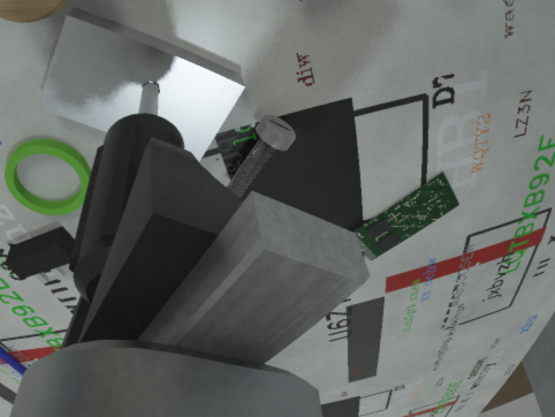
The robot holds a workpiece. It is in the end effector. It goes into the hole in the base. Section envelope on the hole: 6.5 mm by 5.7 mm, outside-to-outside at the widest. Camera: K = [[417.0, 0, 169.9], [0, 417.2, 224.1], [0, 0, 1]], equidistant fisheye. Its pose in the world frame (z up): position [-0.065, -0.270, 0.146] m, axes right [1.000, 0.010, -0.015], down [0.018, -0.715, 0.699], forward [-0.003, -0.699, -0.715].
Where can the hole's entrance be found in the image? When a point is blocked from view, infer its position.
x=151, y=89
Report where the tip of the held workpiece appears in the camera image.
x=150, y=89
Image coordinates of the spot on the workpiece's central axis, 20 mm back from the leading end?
x=147, y=117
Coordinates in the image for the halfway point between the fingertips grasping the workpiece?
x=140, y=200
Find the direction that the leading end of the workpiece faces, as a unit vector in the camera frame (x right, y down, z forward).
[0.01, -0.70, 0.71]
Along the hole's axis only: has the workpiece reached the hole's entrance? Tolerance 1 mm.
yes
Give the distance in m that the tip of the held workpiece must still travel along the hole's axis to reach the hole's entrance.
0.000 m
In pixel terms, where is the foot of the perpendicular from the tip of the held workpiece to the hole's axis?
x=151, y=89
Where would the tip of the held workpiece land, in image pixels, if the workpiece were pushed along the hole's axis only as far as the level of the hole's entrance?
x=150, y=89
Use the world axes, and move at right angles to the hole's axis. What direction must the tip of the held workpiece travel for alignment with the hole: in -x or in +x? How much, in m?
0.000 m
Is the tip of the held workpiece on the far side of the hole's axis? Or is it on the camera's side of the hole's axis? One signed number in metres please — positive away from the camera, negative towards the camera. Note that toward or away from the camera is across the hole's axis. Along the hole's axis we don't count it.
0.000
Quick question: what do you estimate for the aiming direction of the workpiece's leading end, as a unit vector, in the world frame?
[0.00, 0.00, -1.00]
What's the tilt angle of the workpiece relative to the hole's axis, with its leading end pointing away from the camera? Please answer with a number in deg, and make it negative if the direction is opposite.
-0.2
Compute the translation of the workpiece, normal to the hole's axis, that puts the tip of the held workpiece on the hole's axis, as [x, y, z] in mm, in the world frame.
[0.1, -0.1, 0.0]
